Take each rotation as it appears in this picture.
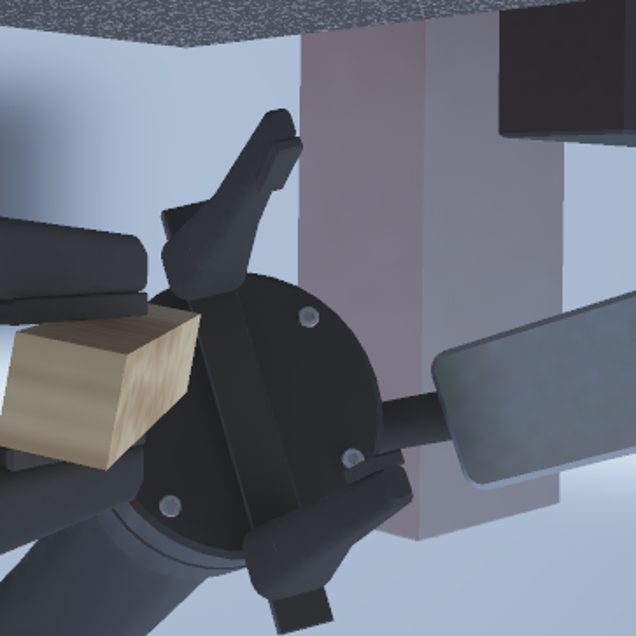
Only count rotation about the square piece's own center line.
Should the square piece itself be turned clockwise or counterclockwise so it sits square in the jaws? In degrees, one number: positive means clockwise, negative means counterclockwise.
-9
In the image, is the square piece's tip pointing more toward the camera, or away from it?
away
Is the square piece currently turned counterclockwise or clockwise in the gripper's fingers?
clockwise
